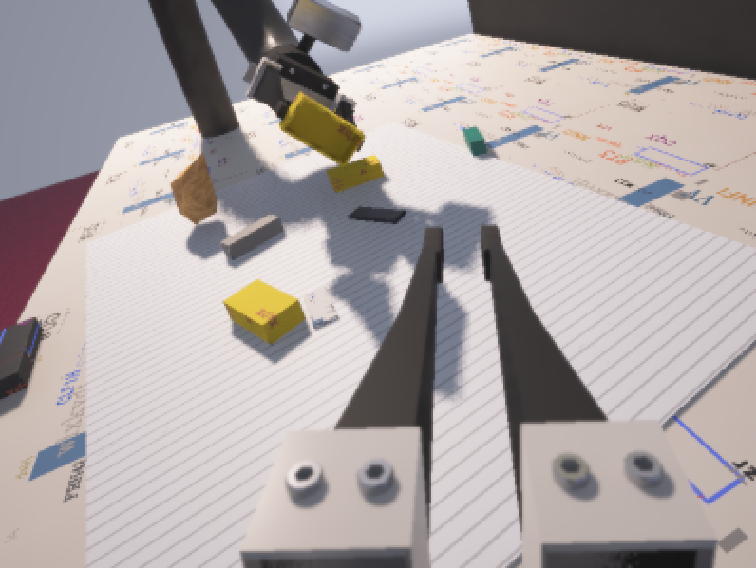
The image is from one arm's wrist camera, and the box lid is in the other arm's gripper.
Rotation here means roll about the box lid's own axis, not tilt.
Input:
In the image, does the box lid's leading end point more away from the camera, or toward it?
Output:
Toward
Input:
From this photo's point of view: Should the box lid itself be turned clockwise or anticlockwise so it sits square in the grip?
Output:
Anticlockwise
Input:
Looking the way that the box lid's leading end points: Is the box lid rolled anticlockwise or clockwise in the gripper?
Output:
Anticlockwise
